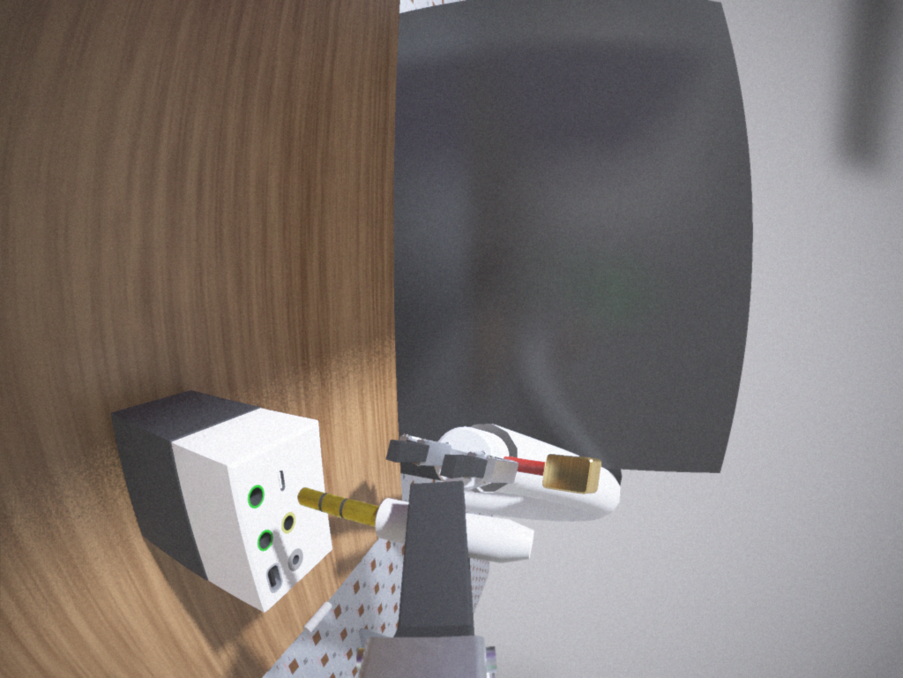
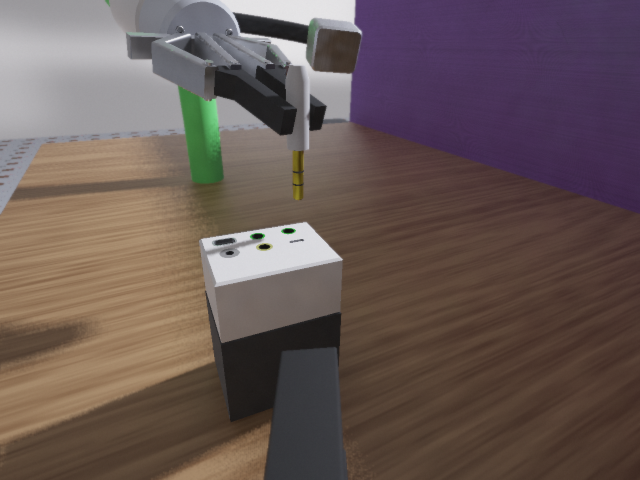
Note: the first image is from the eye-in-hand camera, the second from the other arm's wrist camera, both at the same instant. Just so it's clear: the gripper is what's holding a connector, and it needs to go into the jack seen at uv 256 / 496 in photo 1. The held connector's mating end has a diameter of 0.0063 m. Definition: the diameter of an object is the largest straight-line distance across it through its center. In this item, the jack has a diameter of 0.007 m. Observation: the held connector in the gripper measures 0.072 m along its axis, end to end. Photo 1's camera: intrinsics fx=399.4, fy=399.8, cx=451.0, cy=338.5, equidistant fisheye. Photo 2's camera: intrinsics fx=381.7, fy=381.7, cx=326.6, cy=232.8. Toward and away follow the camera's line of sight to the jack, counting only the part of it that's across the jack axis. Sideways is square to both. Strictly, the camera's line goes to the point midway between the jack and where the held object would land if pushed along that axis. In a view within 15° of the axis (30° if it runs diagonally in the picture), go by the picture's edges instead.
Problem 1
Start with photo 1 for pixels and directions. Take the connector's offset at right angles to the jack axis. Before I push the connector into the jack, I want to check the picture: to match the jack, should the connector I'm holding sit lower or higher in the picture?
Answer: lower
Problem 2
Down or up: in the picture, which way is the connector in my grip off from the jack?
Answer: up
